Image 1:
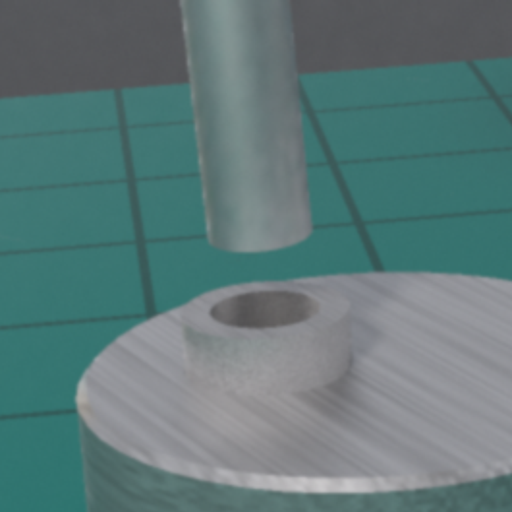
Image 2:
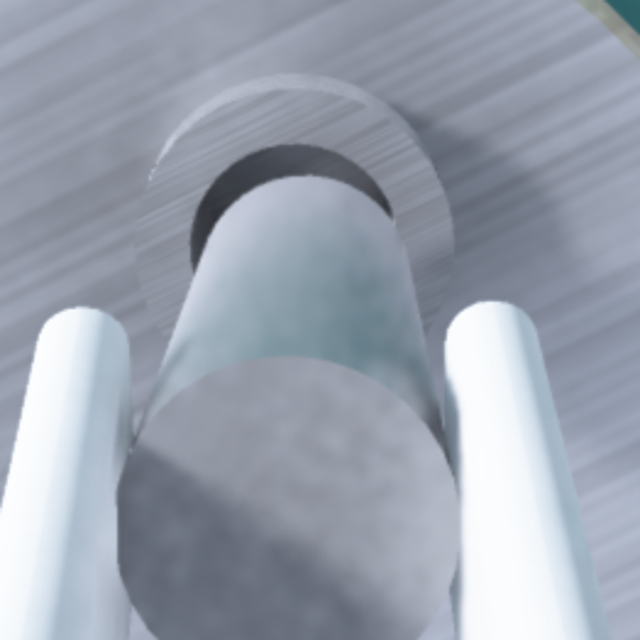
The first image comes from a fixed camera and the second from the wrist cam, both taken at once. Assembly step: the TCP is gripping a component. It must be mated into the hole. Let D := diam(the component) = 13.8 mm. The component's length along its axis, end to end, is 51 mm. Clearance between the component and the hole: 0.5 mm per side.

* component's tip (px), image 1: [260, 234]
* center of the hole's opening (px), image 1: [265, 309]
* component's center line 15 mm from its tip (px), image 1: [248, 124]
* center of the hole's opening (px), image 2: [294, 247]
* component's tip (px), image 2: [305, 280]
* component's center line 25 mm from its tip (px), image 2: [298, 371]
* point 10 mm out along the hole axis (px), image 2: [294, 280]
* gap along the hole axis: 10.2 mm
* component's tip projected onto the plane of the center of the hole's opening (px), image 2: [305, 246]
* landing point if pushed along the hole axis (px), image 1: [264, 307]
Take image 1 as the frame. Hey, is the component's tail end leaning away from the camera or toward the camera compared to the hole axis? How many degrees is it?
1.0° toward
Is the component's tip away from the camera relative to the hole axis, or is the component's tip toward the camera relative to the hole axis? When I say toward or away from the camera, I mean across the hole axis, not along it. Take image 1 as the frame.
away
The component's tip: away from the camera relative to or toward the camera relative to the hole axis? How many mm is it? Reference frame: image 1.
0.7 mm away
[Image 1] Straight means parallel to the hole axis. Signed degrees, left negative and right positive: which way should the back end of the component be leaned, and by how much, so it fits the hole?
+2.4°
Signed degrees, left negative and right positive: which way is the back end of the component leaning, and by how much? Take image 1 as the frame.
-2.4°
